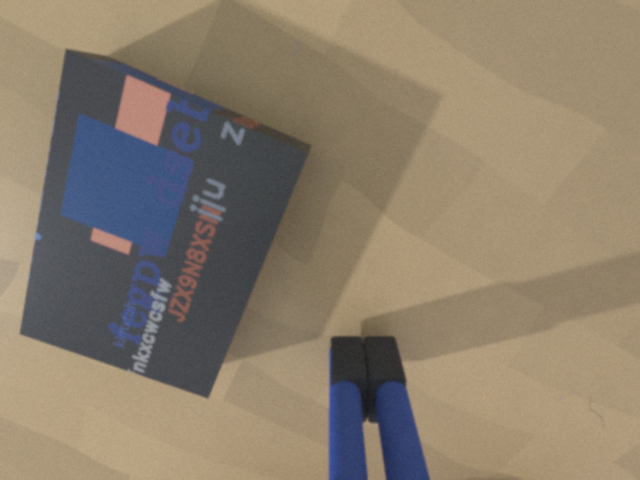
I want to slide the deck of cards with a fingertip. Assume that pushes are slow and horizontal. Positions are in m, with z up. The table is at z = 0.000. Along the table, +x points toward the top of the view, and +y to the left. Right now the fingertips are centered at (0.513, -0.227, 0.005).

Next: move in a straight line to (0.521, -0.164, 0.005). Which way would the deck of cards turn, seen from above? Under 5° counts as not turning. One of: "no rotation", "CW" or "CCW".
CW

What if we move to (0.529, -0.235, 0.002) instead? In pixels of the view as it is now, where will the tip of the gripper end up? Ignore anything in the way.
(387, 312)
